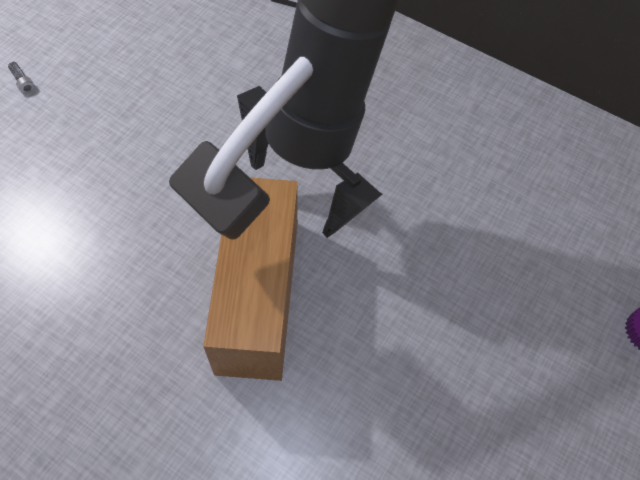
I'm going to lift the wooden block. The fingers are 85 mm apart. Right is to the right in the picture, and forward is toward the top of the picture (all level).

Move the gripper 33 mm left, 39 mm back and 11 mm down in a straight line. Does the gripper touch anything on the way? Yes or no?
Yes
